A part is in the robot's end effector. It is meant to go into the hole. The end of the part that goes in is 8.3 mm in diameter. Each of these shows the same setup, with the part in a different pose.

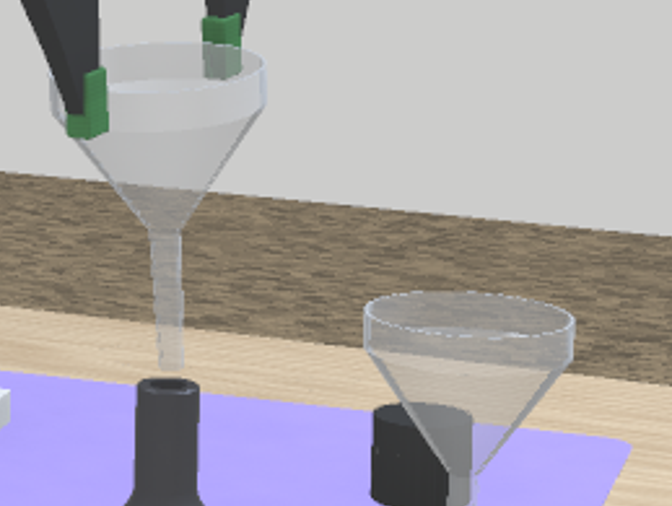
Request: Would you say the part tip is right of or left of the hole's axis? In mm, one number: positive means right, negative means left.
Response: 0.8
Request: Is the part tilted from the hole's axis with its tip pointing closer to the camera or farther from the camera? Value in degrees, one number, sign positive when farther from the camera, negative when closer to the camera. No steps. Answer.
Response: 6.1
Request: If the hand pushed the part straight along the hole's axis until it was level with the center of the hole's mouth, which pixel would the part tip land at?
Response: (171, 380)

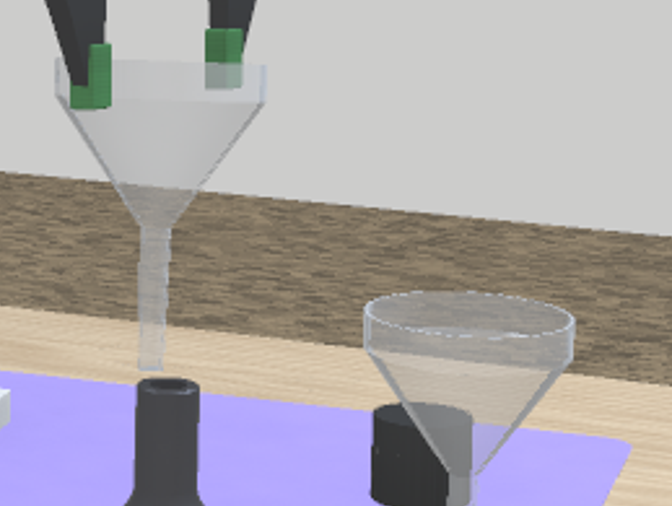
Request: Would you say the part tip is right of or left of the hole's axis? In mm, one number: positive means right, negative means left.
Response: -4.7
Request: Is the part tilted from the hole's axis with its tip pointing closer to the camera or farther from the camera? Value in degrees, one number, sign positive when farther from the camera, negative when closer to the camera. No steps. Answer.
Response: -7.1
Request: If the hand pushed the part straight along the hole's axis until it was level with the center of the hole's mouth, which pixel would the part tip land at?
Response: (150, 380)
